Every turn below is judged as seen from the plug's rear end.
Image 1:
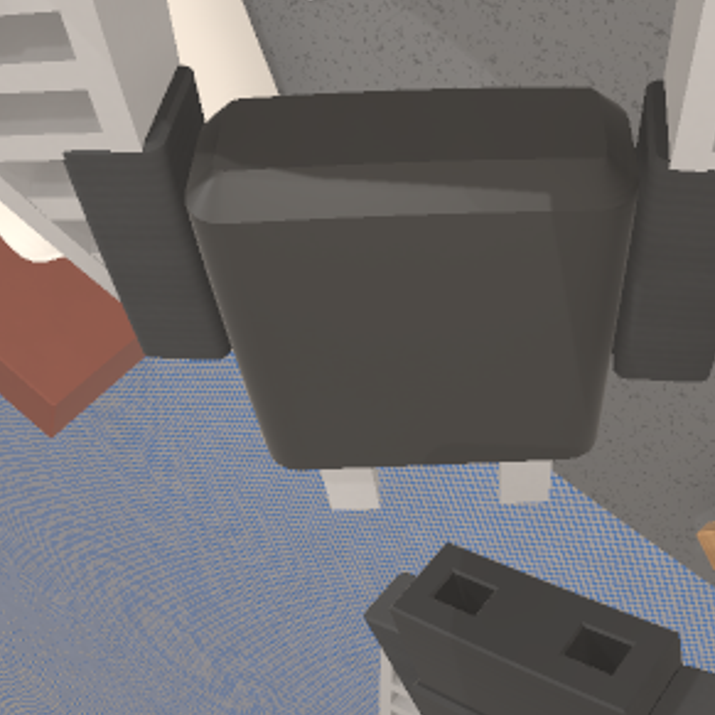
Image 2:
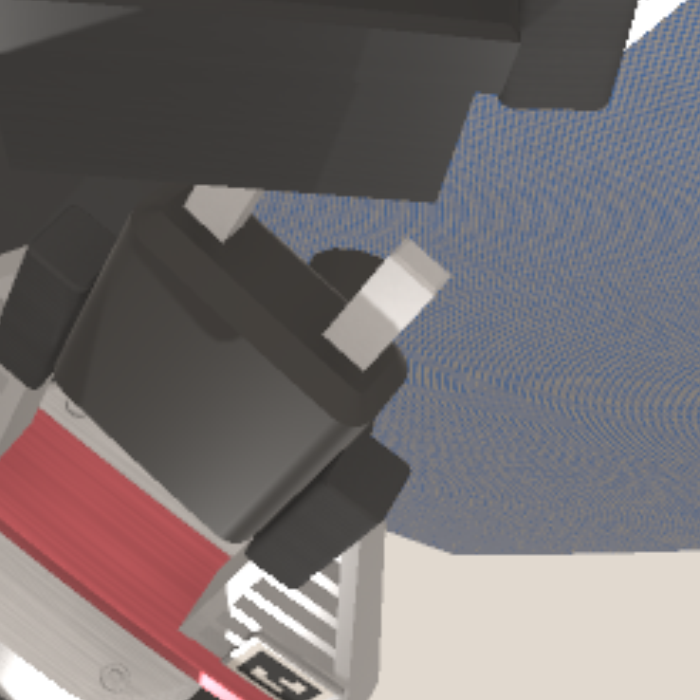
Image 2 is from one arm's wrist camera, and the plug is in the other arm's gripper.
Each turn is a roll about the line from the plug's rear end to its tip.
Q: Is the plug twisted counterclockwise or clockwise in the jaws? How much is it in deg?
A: 6 degrees counterclockwise
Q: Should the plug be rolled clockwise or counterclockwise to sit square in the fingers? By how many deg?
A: 6 degrees clockwise
